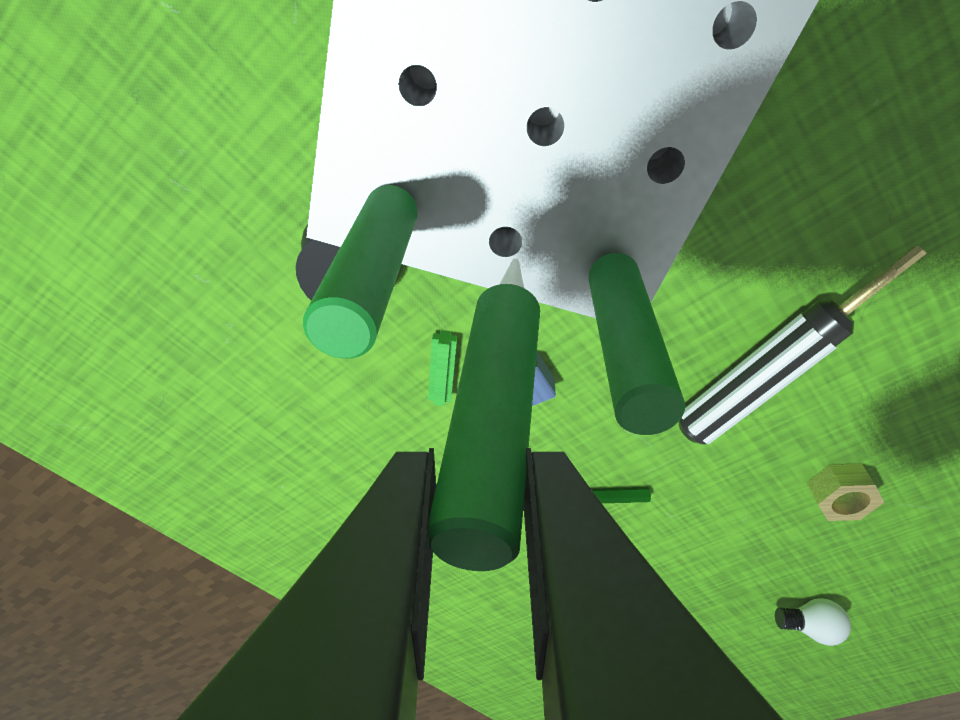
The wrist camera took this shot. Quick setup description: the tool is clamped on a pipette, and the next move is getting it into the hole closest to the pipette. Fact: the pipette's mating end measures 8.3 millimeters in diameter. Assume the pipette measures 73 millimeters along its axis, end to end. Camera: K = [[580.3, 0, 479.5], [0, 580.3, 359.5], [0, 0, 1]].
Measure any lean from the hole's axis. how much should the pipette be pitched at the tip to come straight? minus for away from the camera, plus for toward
-5°
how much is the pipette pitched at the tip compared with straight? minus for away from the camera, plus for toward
+5°
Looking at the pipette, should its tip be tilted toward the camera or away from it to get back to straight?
away
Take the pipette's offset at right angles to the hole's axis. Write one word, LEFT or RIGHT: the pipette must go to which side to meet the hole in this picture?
LEFT
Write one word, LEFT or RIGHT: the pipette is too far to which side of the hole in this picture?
RIGHT
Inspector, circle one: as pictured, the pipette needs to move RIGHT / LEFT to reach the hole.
Left
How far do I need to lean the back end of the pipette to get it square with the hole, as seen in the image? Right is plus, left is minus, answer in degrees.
4°
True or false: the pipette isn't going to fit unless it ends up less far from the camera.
False
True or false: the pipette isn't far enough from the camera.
True
